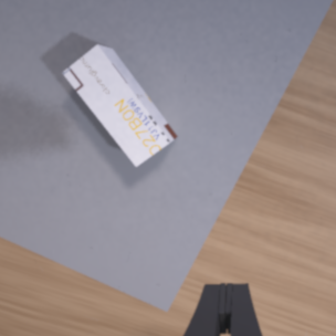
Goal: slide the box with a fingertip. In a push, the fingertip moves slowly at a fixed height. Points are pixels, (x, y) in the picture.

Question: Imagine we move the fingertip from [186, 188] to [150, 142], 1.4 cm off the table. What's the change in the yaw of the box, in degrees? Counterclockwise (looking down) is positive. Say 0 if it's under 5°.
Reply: 0
